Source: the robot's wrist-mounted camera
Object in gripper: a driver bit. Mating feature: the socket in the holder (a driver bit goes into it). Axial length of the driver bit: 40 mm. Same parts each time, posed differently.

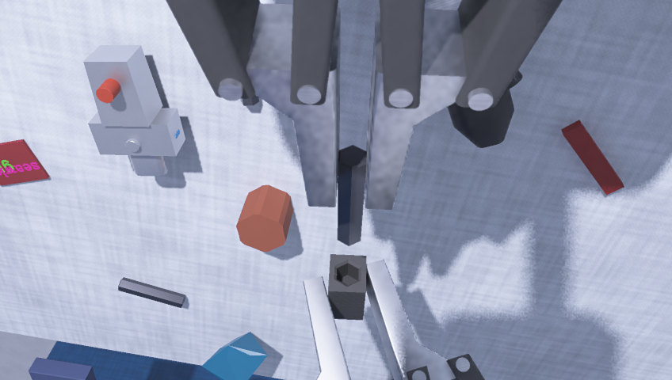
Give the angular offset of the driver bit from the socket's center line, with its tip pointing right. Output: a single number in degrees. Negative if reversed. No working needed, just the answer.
0
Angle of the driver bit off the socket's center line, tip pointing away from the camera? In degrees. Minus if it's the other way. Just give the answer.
0
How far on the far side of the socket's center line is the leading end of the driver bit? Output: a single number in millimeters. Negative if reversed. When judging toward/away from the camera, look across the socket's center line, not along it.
0.0
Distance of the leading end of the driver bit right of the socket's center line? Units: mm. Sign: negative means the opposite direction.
0.0
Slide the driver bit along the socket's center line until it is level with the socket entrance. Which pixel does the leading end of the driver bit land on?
(347, 272)

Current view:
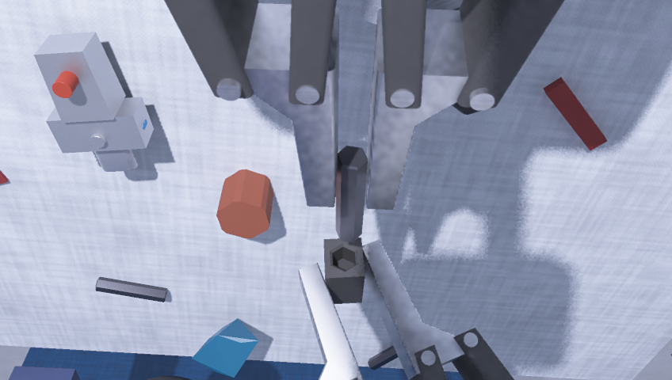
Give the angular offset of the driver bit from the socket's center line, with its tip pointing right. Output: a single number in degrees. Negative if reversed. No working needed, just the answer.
0
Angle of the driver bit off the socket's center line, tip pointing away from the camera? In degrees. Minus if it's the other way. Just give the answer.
-1
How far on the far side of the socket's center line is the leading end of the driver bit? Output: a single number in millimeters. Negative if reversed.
+1.3
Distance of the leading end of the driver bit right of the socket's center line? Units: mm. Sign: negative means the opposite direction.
+1.2
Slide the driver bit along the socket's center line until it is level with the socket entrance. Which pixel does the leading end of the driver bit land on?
(347, 254)

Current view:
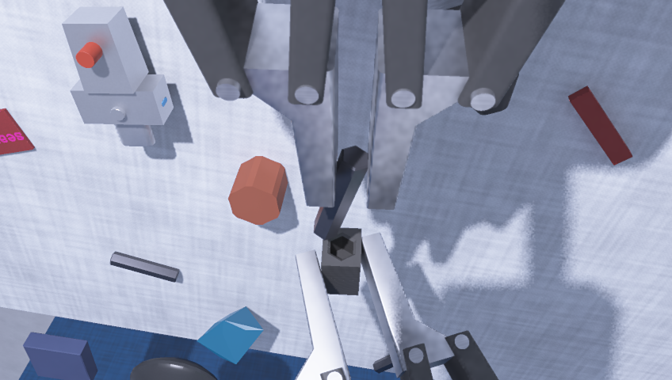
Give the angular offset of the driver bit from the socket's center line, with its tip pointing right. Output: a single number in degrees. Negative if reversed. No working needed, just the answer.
-13
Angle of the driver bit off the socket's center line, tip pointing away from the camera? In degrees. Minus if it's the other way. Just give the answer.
0
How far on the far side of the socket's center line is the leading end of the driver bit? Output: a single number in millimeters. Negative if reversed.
-0.5
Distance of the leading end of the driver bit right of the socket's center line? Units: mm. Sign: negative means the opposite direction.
-5.4
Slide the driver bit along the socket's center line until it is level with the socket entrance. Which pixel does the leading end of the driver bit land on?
(325, 247)

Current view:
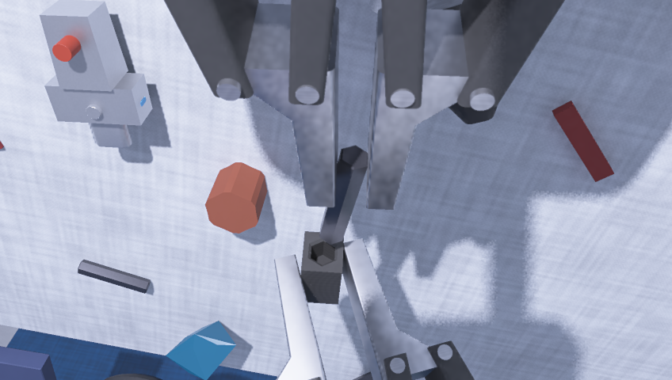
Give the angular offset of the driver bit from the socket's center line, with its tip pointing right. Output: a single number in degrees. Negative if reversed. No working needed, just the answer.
-6
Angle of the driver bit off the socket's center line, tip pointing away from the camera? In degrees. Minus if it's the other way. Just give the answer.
0
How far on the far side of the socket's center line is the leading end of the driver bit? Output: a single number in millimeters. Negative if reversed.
+2.0
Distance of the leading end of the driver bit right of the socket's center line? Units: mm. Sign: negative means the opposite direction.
+2.2
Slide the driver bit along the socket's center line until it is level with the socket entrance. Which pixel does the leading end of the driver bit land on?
(330, 246)

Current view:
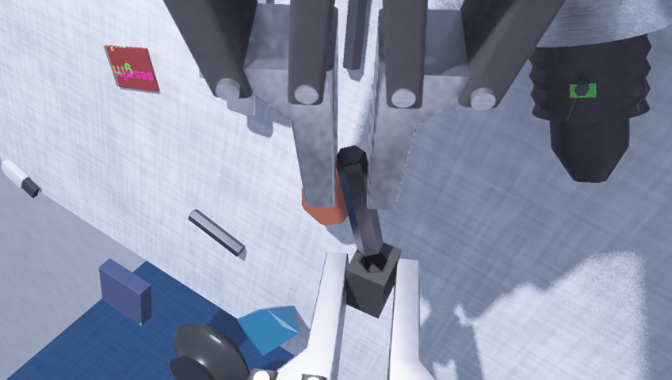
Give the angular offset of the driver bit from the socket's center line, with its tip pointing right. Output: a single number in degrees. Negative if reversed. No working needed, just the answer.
+12
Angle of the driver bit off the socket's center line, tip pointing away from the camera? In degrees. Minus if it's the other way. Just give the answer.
-4
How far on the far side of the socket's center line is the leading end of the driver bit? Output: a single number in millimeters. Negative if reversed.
+0.6
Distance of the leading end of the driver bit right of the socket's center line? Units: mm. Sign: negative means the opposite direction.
-1.7
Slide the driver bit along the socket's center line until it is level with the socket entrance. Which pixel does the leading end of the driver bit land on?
(369, 257)

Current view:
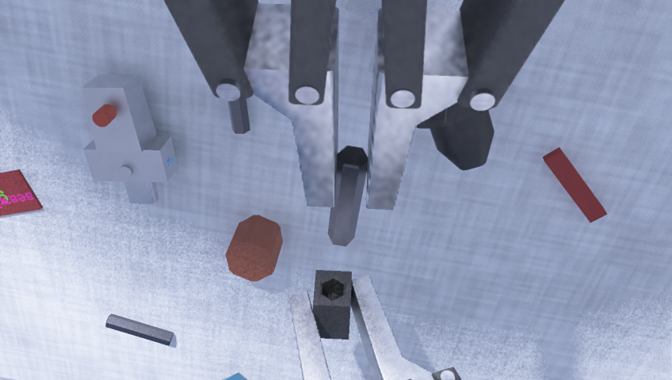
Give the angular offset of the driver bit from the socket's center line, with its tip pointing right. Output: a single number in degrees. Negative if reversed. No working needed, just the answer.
-4
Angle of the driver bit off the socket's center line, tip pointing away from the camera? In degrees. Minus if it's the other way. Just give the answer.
+6
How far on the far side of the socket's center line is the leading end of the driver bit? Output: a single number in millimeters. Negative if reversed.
-0.2
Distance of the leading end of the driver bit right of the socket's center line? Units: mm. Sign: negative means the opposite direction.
+2.4
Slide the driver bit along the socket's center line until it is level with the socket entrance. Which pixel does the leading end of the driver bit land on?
(339, 288)

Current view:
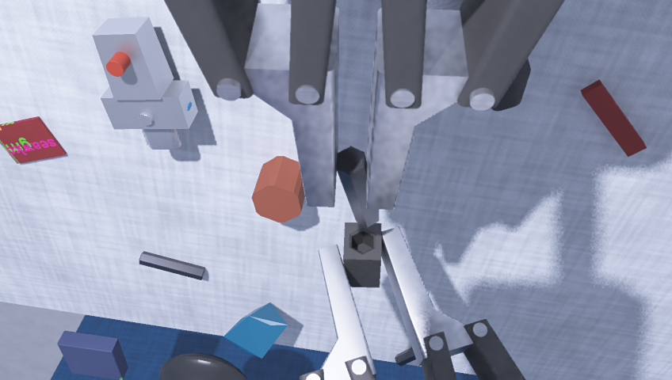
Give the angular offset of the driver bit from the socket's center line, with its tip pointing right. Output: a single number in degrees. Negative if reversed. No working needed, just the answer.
+7
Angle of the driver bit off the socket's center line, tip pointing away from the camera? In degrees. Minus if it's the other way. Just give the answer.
+9
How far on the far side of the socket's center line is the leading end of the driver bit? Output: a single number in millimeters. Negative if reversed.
-1.1
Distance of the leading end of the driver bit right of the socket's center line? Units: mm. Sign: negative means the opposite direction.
+1.7
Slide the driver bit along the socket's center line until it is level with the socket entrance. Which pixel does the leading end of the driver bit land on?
(367, 243)

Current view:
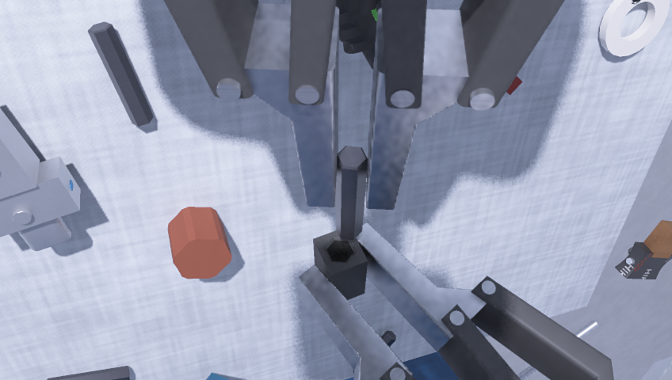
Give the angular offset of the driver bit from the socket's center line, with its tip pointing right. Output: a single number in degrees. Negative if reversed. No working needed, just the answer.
0
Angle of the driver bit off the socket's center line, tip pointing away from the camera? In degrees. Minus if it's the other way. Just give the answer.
+3
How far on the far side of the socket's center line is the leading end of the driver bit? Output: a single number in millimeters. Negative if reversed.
+3.2
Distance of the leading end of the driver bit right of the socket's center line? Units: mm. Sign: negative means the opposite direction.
+2.6
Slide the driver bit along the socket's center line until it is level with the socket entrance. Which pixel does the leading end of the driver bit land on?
(348, 241)
